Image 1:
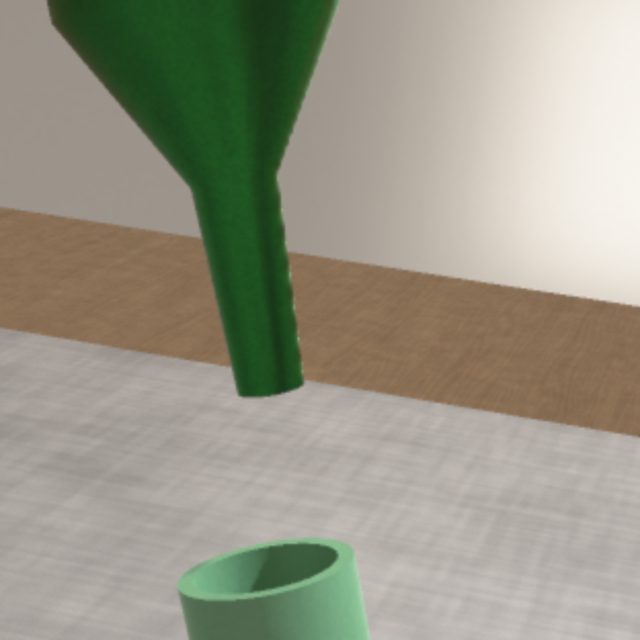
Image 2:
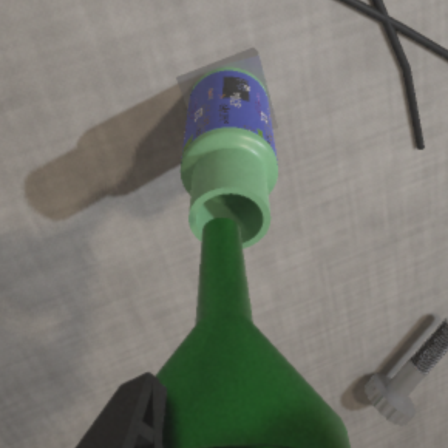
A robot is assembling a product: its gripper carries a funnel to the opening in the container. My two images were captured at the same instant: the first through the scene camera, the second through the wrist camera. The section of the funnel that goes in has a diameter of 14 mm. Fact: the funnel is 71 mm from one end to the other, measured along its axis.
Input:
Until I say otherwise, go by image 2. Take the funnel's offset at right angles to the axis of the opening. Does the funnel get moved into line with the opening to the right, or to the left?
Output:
right
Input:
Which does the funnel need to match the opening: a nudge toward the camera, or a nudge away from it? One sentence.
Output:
It needs a nudge away from the camera.
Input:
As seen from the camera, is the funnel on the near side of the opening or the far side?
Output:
near
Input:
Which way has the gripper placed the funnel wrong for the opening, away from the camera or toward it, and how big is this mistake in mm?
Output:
Toward the camera, 17.0 mm.
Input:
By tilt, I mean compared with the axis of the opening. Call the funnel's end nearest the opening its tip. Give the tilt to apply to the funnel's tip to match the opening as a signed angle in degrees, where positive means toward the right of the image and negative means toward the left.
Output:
+2°
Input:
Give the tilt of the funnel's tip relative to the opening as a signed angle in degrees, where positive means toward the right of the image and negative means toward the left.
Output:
-2°
